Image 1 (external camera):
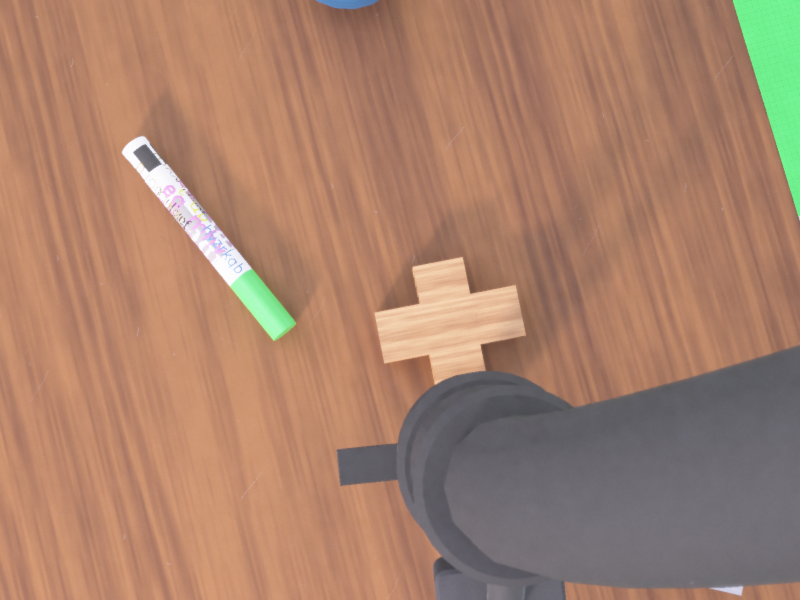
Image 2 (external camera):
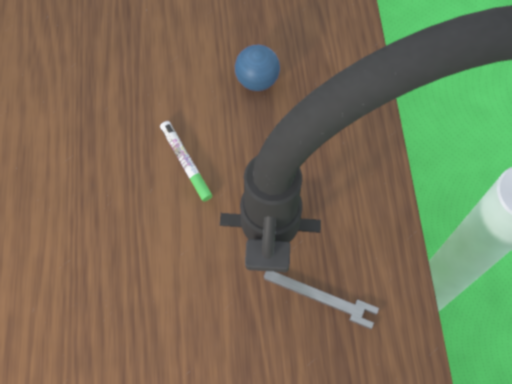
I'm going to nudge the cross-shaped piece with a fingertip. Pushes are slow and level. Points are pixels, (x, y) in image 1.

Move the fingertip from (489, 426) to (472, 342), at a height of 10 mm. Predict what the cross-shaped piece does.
It slides, and turns counterclockwise by about 10° (seen from above).
